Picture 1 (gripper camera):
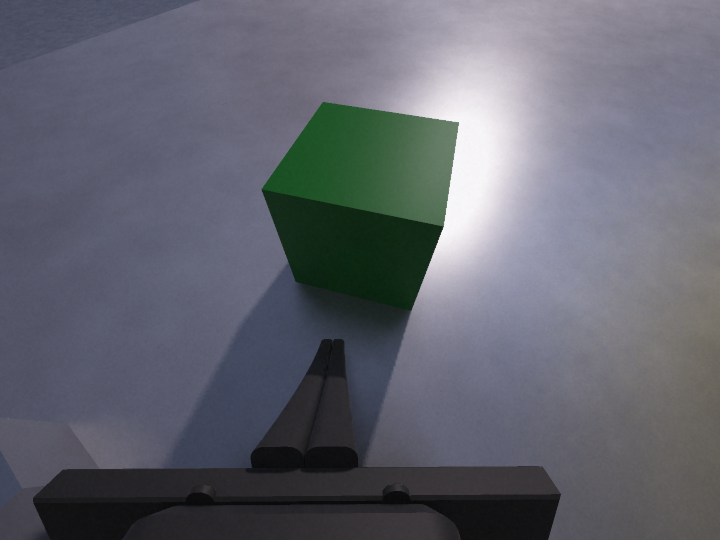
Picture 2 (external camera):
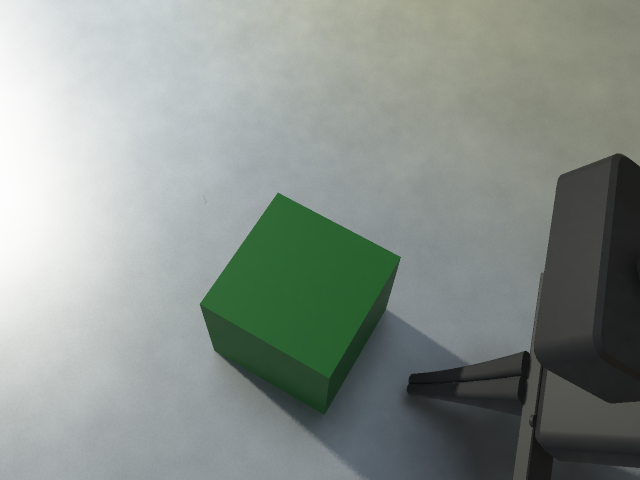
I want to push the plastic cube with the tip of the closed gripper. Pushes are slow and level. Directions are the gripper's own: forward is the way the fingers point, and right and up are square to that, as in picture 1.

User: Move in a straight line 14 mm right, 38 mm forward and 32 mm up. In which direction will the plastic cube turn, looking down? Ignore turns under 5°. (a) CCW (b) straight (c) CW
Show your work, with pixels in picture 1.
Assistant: The push goes from [333, 342] to [364, 247].
In picture 1, it goes mostly up.
The center of mass is at [368, 210]. Projected to the push's height, it's at [367, 240].
The push's line passes through the center of mass.
Pushing up, through the center of mass, slides it with almost no turn.
Answer: b
